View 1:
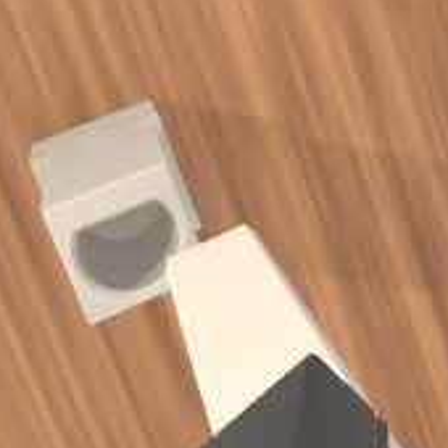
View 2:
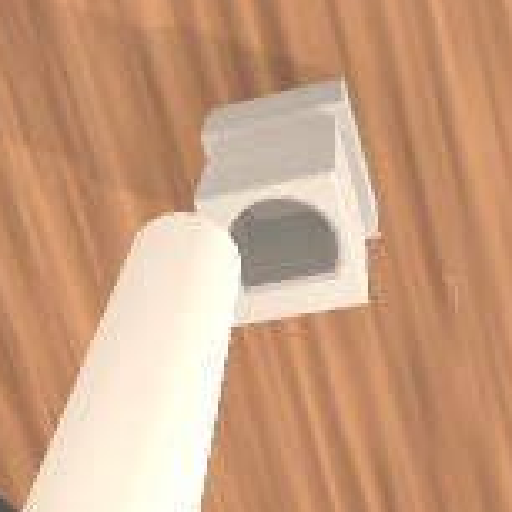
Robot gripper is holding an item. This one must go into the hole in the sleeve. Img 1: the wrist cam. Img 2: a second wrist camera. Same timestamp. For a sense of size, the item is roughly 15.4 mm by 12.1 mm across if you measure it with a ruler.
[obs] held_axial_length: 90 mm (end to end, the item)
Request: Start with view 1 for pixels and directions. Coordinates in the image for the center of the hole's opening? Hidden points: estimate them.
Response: (128,244)
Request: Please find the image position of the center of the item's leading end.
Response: (217,266)
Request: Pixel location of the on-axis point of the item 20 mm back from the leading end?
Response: (238,311)
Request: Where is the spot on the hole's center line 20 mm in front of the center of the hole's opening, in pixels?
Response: (138,287)
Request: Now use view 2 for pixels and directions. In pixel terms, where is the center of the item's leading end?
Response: (184,264)
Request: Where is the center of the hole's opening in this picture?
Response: (280,252)
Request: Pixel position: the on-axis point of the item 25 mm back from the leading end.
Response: (158,356)
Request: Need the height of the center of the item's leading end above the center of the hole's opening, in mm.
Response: 11
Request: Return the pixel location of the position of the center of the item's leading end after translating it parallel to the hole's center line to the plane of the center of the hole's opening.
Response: (194,234)
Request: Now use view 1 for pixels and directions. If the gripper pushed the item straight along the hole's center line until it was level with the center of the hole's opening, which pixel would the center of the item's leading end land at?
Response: (207,244)
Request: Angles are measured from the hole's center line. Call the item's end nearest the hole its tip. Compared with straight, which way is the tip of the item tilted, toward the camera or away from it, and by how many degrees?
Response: Away from the camera, 2°
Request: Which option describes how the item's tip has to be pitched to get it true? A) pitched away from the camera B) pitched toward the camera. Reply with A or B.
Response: B
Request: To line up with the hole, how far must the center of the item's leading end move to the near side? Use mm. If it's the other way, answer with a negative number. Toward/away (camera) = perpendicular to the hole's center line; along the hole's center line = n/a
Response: 5
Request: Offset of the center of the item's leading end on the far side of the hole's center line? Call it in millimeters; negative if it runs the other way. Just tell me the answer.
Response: 5
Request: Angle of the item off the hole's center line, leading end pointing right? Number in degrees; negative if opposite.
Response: 0
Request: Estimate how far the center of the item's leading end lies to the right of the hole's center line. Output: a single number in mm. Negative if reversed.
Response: 12
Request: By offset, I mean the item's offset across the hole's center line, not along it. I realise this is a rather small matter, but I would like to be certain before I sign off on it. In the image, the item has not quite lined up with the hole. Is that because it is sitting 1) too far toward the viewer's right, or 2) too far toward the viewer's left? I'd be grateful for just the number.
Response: 1
